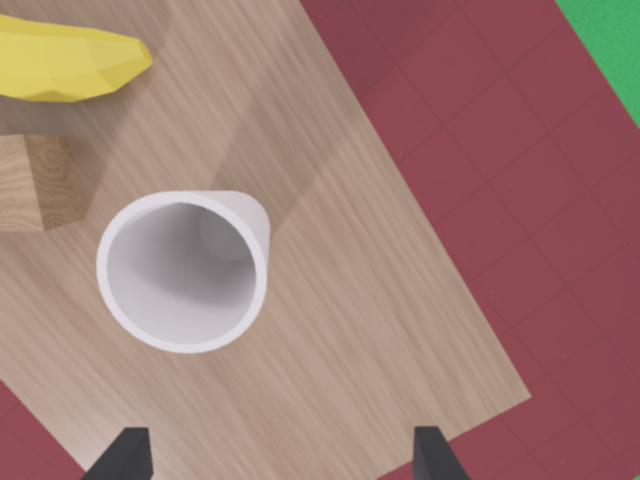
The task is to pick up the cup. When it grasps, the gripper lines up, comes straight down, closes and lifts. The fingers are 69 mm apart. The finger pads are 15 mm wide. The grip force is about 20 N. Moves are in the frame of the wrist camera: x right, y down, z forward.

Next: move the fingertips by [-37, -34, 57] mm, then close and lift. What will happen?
It's held firmly, and lifts cleanly.

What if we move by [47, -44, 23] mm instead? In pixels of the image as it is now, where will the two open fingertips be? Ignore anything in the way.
[326, 277] and [541, 277]

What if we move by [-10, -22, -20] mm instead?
[63, 398] and [386, 397]

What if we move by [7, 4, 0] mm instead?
[177, 467] and [439, 466]

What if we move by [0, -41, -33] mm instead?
[74, 318] and [455, 317]

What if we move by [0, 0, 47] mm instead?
[203, 385] and [384, 385]
